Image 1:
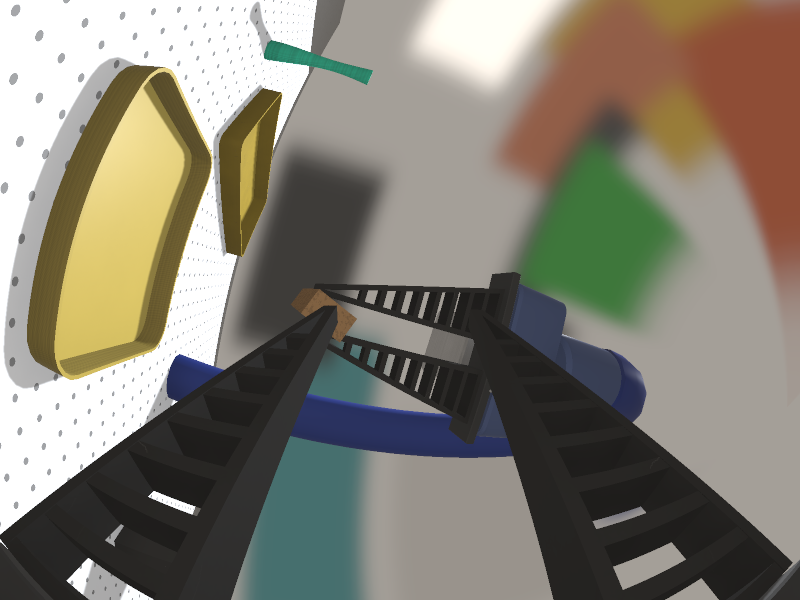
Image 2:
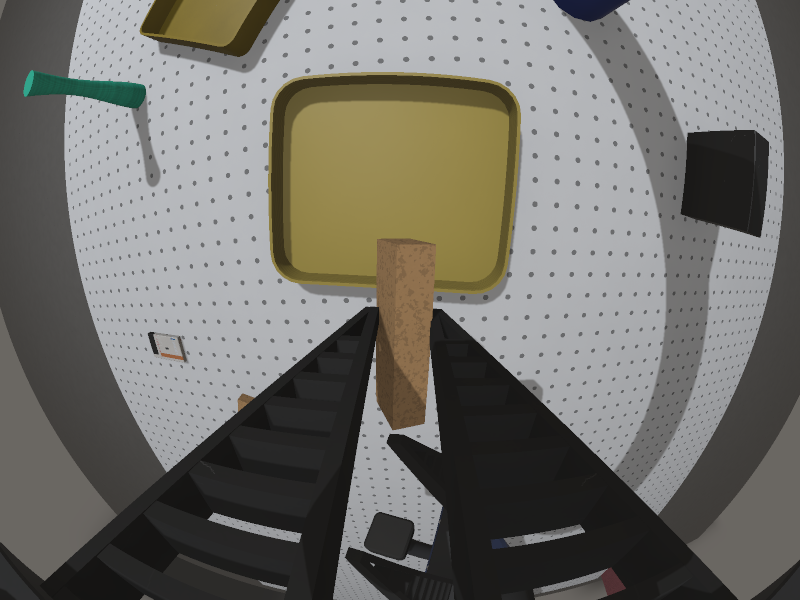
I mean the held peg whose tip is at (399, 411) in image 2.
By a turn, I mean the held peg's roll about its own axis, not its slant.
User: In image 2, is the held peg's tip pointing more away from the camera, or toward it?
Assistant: Away

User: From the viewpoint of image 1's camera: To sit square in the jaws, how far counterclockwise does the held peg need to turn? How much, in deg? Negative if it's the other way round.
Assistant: 21.2
